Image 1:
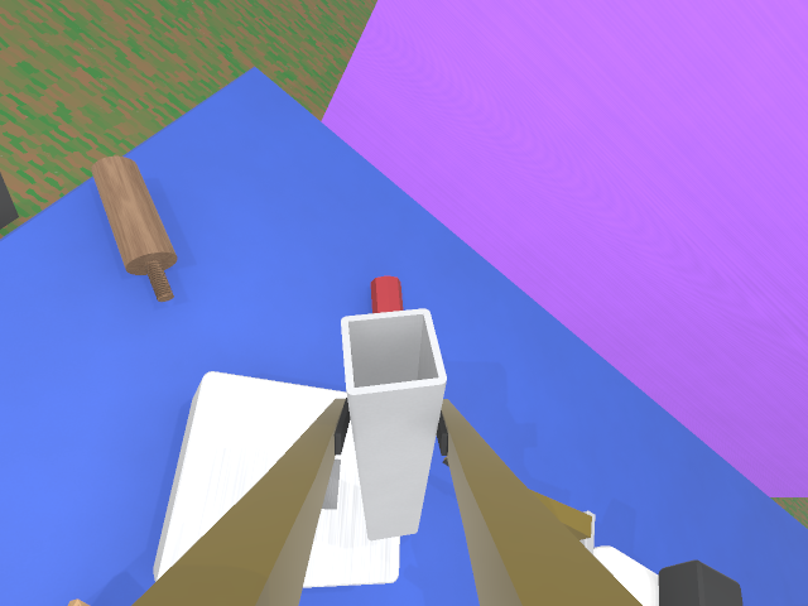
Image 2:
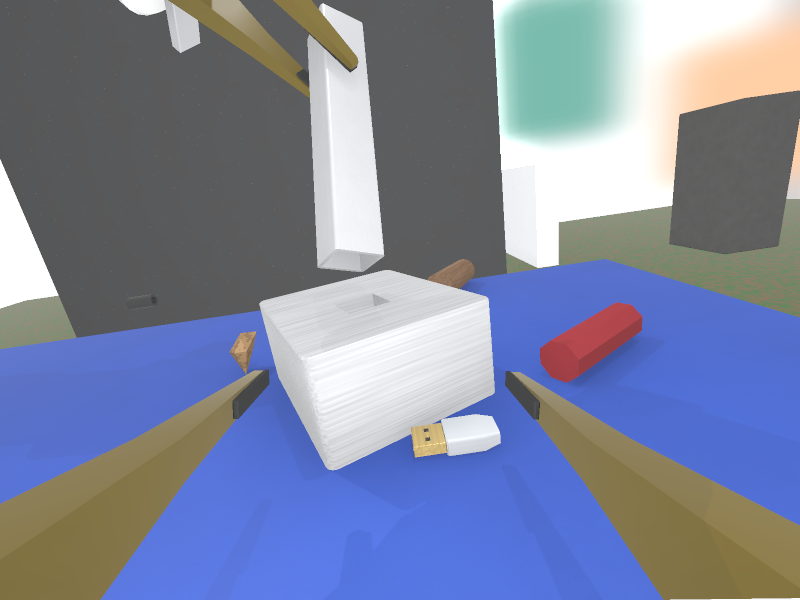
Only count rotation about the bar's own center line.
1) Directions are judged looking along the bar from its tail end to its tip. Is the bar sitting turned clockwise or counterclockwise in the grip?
Counterclockwise
